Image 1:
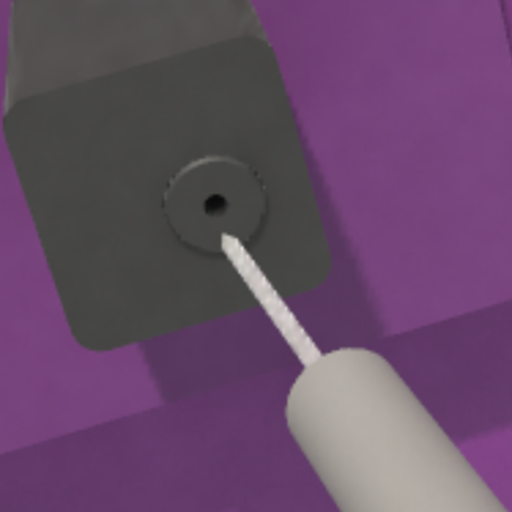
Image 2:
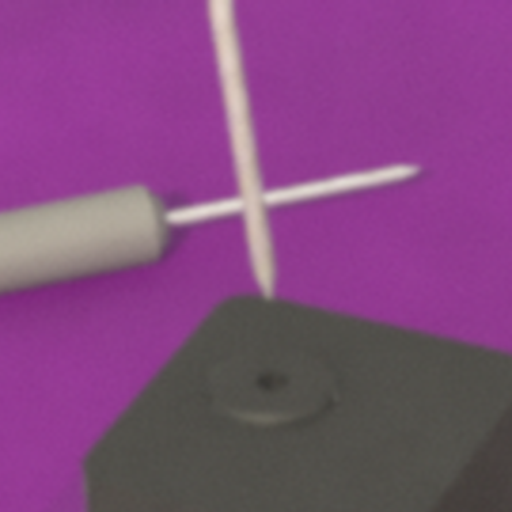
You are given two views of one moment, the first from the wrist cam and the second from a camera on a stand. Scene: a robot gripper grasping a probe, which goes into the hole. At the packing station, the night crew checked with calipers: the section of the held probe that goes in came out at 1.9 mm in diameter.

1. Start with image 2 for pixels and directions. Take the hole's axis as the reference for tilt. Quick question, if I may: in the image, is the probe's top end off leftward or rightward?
It is off 7° leftward.
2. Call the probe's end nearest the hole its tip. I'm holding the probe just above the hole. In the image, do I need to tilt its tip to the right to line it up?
No
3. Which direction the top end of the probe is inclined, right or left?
It is inclined to the left.
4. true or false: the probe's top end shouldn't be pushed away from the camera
true
